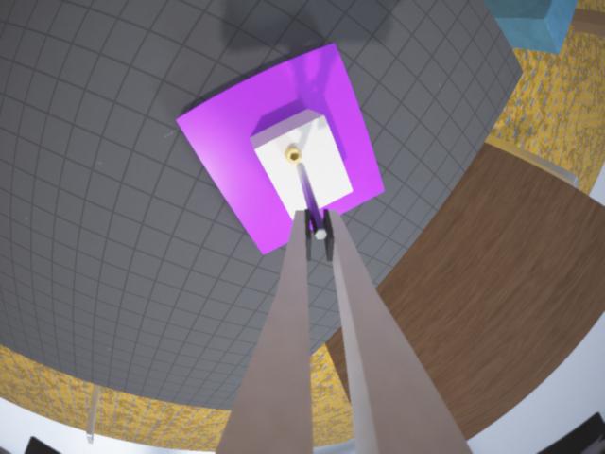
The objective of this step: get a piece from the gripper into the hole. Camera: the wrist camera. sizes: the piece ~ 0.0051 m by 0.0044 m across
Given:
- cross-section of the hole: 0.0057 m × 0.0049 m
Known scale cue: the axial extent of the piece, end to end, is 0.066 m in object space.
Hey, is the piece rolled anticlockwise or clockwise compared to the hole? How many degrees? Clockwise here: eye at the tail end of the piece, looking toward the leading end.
Hard to tell from this view: somewhere between 47° clockwise and 18° clockwise. I'd look again from closer, or from another side.
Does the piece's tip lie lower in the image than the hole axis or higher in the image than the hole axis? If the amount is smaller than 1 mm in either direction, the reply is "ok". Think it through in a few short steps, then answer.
Leading end at (300,165), hole at (294,156)
Gap along the axis ≈ 8.6 mm
Pushed straight in, it lands at (296,161)
Its miss has a component of 4.7 px toward the bottom of the picture
Scale that way ≈ 1.6 px/mm
Offset = 4.7 / 1.6 = 2.9 mm
So: Lower
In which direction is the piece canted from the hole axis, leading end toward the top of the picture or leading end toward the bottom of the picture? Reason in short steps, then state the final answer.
Leading end at (300,165)
50 mm back along its center line: (314,211)
If it were straight, that would be at (332,203)
The difference has a component of 7.1 px toward the bottom of the picture
At about 2.18 px/mm, that's 7.1 / 2.18 = 3.3 mm
Its tail end leans asin(3.3 / 50) = 4° that way, so its leading end points toward the top of the picture
So: Up
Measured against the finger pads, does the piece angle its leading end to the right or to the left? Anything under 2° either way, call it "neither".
Left
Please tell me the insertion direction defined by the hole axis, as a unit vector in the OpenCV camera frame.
[-0.26, -0.51, 0.82]
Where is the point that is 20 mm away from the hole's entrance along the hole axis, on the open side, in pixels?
(303,166)
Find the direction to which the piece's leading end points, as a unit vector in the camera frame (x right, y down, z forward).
[-0.11, -0.58, 0.81]
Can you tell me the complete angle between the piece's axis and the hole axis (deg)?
9
